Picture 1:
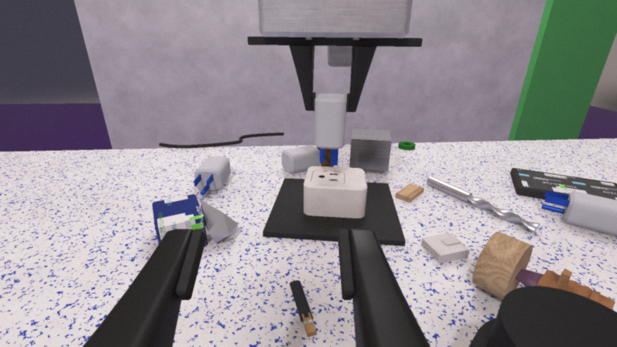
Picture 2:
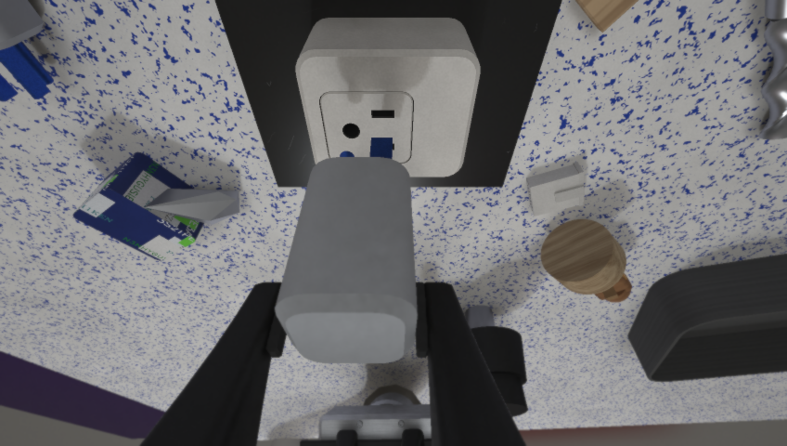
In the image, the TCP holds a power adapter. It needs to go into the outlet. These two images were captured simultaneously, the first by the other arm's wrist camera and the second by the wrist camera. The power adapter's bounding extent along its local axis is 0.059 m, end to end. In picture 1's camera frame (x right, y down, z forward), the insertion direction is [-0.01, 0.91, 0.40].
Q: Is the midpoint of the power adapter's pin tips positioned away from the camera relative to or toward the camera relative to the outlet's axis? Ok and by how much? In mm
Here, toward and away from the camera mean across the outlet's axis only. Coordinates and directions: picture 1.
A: 0.0 mm
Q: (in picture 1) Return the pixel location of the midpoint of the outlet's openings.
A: (328, 176)
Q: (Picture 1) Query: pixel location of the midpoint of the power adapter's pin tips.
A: (328, 162)
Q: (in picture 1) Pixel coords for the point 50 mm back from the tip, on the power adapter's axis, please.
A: (330, 107)
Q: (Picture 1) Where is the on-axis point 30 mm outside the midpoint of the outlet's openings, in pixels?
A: (329, 146)
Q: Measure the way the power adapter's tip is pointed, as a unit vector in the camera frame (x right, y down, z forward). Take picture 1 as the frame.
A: [-0.01, 0.91, 0.40]
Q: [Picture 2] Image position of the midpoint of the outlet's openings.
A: (368, 131)
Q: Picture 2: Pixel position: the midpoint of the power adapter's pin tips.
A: (366, 156)
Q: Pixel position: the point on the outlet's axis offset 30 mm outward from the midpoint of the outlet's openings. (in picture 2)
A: (363, 189)
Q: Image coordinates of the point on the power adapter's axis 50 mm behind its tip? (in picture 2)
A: (353, 298)
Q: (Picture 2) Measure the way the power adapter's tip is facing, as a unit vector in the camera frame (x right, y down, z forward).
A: [0.00, -0.74, 0.67]
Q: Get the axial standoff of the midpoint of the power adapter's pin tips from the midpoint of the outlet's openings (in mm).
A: 14.3 mm
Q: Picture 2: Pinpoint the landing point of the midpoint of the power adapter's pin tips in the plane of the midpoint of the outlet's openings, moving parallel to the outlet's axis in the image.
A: (368, 131)
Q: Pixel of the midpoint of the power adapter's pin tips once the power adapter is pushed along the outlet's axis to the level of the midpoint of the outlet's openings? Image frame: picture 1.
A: (328, 176)
